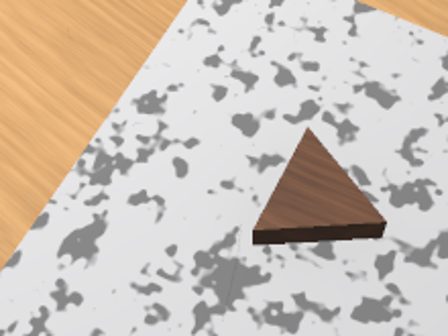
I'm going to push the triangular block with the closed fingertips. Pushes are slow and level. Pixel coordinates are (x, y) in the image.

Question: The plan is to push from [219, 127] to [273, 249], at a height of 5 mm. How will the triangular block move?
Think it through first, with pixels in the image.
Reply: In the image, it goes mostly down.
The center of mass is at [314, 200].
The push's line passes left of the center of mass.
Pushing down, left of the center of mass, turns it counterclockwise.
Answer: It slides, and turns counterclockwise by about 35° (seen from above).
